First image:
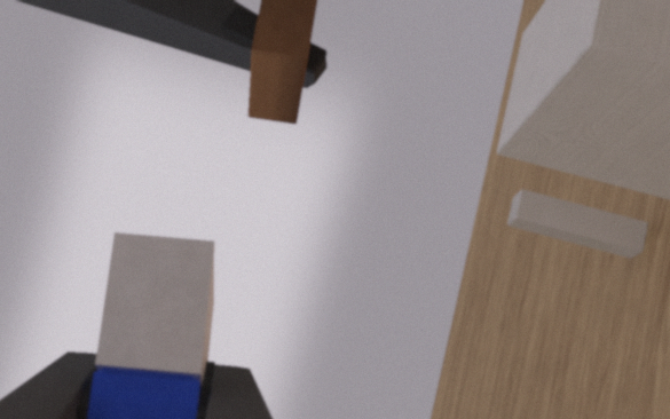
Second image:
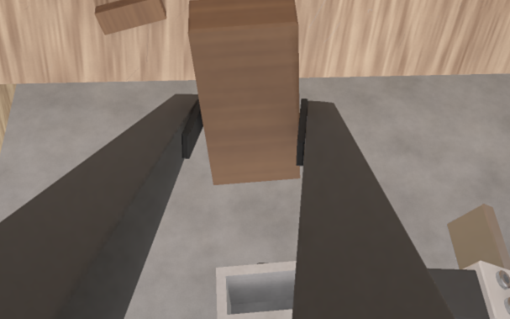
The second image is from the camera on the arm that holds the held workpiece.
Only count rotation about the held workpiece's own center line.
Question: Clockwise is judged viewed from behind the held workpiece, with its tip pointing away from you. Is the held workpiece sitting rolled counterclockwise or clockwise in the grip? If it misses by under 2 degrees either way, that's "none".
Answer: Counterclockwise
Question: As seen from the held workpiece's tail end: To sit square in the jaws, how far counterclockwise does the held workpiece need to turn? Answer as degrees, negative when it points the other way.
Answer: -8.8
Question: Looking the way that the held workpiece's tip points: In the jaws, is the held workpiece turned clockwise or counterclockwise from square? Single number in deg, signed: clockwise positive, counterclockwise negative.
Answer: -8.8
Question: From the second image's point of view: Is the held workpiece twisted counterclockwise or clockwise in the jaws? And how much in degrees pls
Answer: Counterclockwise, 8.8 degrees
